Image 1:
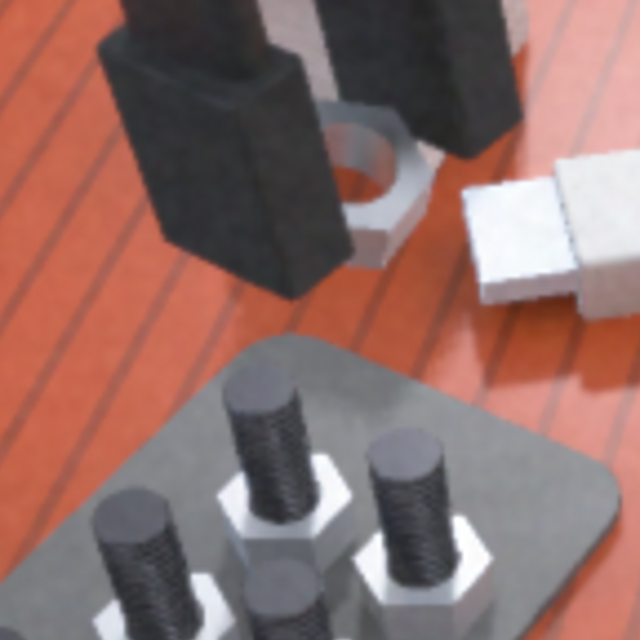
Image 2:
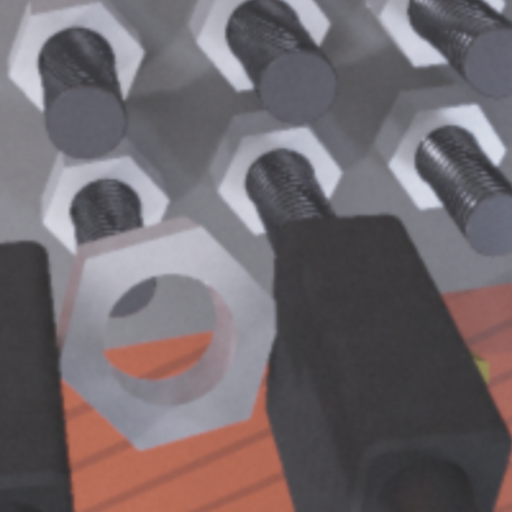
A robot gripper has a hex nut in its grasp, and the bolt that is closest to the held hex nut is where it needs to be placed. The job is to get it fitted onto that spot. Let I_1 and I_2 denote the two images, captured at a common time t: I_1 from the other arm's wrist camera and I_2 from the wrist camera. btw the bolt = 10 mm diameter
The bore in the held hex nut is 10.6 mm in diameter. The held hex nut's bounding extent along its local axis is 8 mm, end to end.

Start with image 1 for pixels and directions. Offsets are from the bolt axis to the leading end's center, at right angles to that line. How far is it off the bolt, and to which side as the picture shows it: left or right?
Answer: 2.4 mm to the left
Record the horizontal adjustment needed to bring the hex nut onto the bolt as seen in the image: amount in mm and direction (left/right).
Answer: 2.4 mm right
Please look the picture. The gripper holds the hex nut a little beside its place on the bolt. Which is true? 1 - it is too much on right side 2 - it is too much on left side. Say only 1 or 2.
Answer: 2
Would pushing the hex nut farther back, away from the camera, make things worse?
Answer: No
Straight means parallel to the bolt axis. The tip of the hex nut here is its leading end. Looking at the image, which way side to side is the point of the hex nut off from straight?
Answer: Left
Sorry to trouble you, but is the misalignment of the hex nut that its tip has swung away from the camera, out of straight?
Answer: Yes
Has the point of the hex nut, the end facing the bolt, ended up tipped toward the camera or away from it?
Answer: Away from it
